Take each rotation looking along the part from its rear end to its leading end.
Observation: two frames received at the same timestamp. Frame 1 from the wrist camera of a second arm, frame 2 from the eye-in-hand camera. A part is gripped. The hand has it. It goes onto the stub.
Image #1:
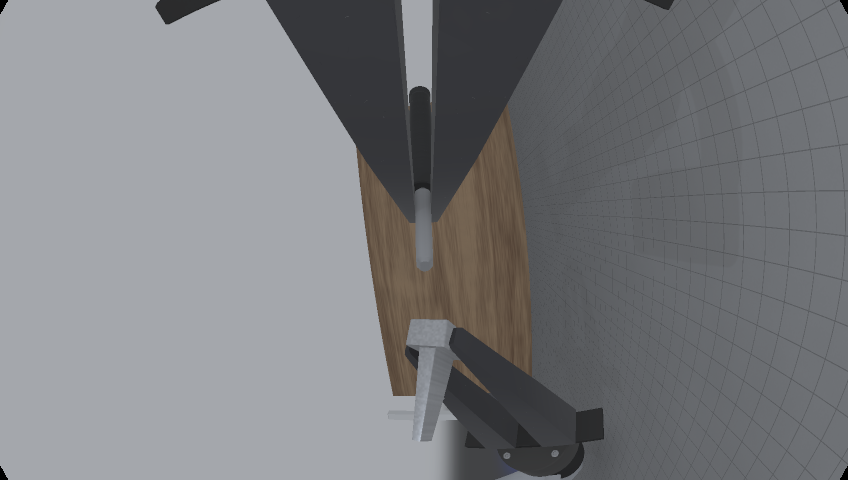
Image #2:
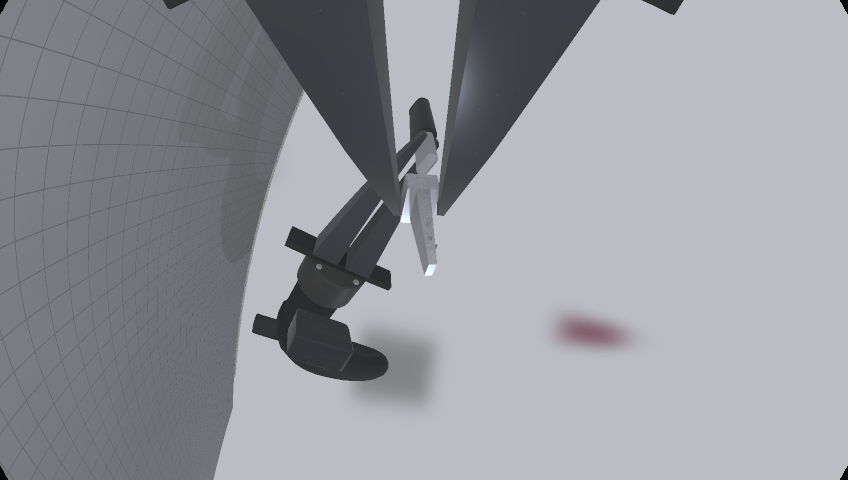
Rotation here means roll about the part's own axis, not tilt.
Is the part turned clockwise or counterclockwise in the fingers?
clockwise
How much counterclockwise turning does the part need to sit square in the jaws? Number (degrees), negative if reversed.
10.5
